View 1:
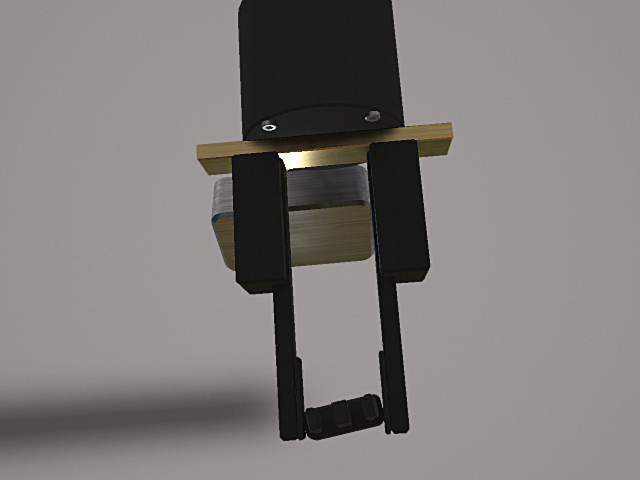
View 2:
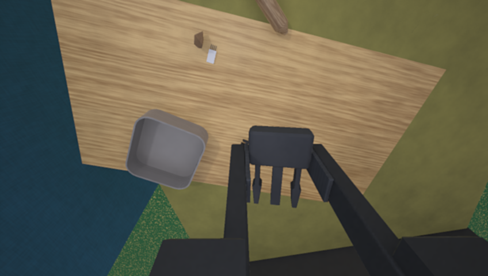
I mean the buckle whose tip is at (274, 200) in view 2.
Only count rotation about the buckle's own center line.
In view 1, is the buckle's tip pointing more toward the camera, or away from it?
Toward

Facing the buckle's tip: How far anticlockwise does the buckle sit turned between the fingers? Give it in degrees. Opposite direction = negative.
9.4

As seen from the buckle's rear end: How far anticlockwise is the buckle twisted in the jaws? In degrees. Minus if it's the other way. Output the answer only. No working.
-9.4

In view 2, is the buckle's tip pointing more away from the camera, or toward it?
Away
